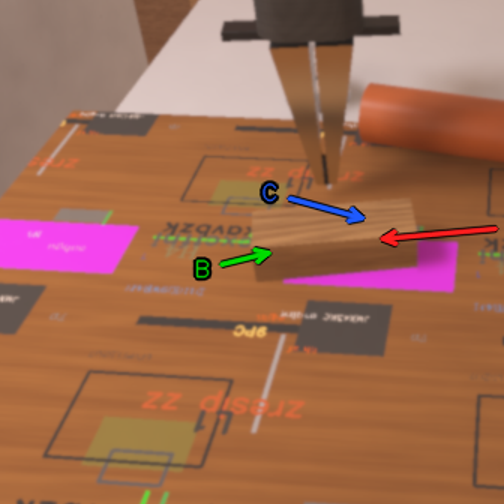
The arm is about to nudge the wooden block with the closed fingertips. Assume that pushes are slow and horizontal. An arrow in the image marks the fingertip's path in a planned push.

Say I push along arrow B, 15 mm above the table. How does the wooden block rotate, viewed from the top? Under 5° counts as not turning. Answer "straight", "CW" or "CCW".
straight
